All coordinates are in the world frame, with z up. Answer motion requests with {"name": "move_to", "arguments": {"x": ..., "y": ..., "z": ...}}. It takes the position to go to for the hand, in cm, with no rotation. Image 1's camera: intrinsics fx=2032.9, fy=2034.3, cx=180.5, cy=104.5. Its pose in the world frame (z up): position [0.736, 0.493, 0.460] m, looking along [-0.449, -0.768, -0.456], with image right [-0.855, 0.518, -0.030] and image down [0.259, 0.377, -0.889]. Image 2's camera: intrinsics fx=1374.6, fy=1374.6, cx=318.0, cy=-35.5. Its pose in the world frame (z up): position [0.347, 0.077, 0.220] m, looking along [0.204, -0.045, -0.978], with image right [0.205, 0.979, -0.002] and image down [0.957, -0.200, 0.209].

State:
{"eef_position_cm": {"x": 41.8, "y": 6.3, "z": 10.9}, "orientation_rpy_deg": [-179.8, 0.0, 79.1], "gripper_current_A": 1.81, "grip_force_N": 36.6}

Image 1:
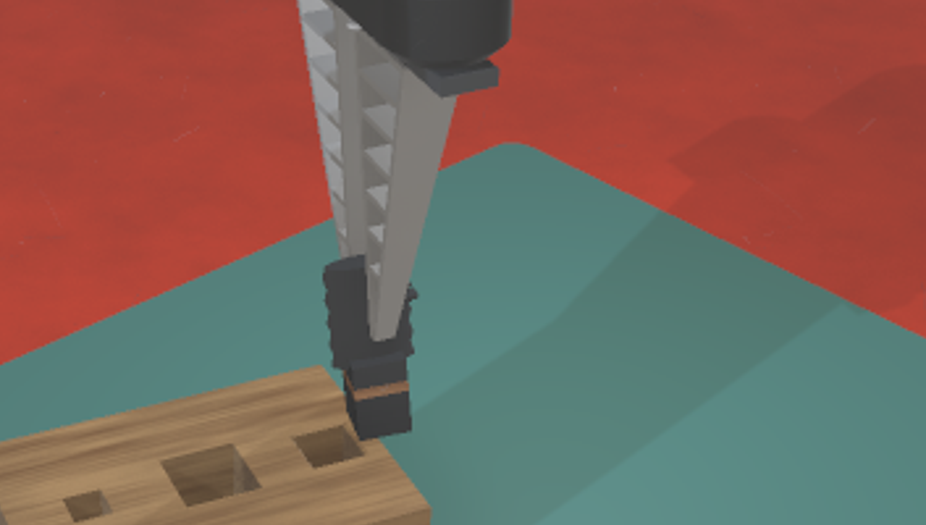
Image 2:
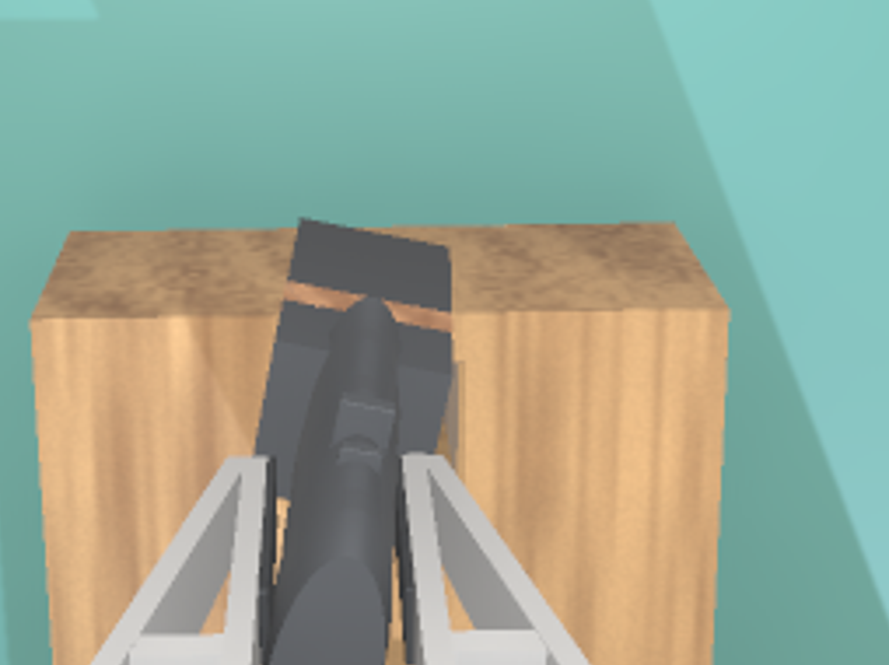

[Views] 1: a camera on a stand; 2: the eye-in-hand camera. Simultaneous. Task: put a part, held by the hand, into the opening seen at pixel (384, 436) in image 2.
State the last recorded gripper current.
1.81 A

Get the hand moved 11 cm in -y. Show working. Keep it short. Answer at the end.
Now at {"x": 41.8, "y": 6.3, "z": 10.9}
Move by {"x": 0.0, "y": -11.0, "z": 0.0}
x: 41.8 + 0.0 = 41.8
y: 6.3 - 11.0 = -4.7
z: 10.9 + 0.0 = 10.9
So: {"name": "move_to", "arguments": {"x": 41.8, "y": -4.7, "z": 10.9}}
